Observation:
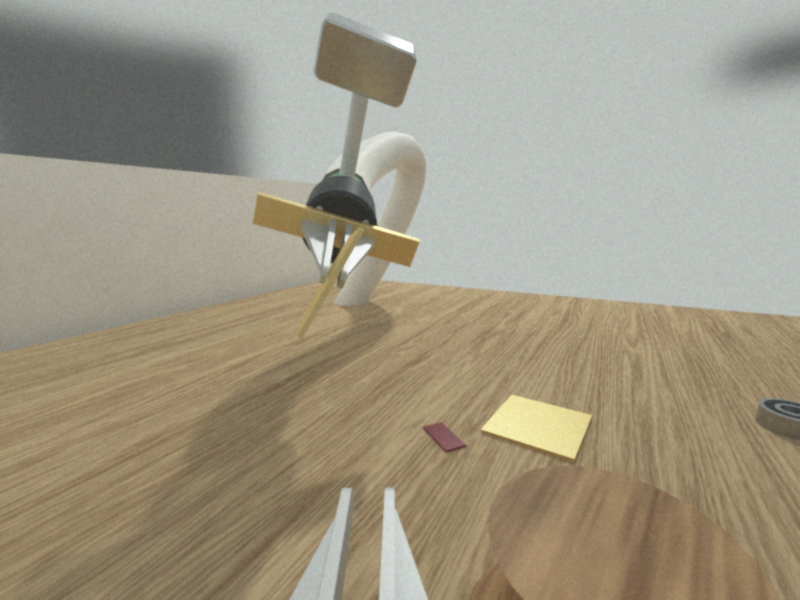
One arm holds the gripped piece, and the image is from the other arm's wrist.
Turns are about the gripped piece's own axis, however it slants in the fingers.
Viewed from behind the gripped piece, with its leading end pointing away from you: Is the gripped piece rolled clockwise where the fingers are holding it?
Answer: No
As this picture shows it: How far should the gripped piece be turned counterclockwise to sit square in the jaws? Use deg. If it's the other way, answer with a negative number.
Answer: 15.5
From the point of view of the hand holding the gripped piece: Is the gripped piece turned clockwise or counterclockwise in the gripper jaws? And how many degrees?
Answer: 15.5° counterclockwise
